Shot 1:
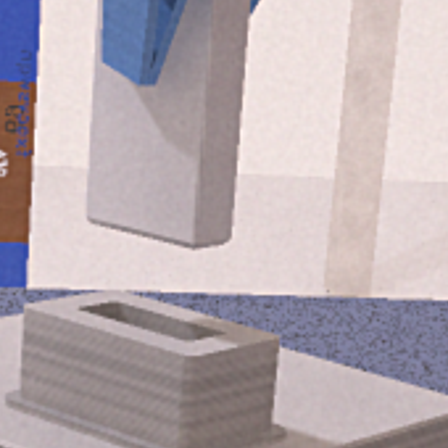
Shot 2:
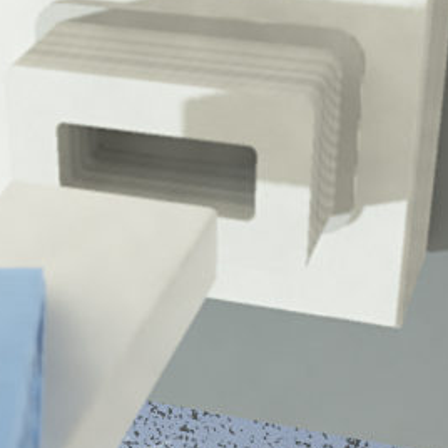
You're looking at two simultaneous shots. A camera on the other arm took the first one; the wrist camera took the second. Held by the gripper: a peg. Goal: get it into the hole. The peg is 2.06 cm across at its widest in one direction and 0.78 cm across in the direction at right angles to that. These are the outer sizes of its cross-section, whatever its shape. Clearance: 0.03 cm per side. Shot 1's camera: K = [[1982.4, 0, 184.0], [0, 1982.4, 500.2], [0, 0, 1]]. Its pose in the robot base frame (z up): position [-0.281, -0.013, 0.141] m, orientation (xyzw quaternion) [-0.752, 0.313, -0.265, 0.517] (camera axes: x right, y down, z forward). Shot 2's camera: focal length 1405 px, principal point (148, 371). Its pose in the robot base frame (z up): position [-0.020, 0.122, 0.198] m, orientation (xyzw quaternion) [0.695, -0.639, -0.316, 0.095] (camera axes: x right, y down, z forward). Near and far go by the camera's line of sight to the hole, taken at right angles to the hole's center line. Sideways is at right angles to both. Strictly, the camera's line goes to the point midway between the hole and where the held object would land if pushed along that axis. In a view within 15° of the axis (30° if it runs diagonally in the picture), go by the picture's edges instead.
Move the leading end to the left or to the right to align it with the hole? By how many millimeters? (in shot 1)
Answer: 0 mm
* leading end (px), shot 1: (156, 234)
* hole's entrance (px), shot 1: (150, 320)
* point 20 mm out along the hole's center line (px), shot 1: (160, 175)
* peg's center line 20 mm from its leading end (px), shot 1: (166, 84)
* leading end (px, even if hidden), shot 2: (115, 226)
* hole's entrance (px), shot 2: (154, 171)
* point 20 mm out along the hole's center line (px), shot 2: (85, 266)
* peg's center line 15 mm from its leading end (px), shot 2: (55, 305)
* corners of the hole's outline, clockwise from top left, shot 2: (55, 121), (257, 146), (255, 222), (59, 195)
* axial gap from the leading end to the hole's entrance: 12 mm
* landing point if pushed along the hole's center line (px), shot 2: (155, 172)
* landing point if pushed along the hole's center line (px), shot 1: (150, 320)

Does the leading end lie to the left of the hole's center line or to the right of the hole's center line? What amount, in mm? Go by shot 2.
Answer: 0 mm
